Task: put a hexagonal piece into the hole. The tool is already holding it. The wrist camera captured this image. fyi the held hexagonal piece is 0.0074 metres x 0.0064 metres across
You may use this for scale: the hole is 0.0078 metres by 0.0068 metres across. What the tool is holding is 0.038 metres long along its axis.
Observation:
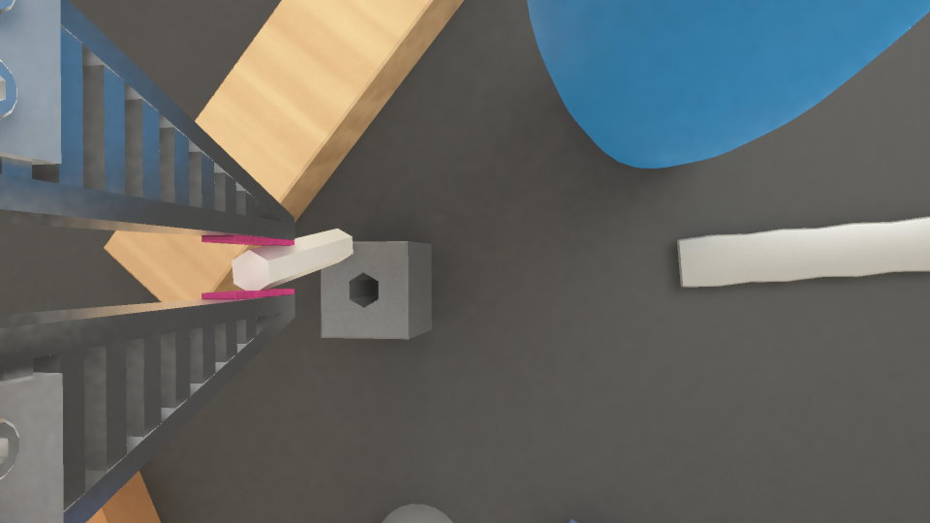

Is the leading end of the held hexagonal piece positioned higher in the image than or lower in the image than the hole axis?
higher

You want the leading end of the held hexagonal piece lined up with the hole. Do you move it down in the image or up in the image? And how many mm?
9.9 mm down
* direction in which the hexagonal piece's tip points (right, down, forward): [0.19, -0.15, 0.97]
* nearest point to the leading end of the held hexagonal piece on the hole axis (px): (361, 290)
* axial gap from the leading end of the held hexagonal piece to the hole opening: 0.9 mm
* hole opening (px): (363, 290)

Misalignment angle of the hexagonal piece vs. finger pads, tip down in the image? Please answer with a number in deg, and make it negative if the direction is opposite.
-8
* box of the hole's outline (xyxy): [348, 273, 378, 306]

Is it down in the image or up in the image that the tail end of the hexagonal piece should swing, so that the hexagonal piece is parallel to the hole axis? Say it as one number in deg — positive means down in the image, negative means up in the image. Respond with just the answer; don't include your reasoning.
-8

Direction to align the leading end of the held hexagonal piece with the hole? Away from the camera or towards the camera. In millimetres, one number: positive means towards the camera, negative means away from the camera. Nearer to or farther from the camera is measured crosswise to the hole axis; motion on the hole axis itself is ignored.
5.2

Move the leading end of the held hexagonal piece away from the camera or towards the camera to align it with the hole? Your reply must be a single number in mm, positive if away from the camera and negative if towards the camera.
-5.2
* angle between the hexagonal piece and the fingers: 8°
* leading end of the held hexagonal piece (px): (338, 245)
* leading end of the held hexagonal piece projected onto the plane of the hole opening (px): (340, 245)
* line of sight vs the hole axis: 20°
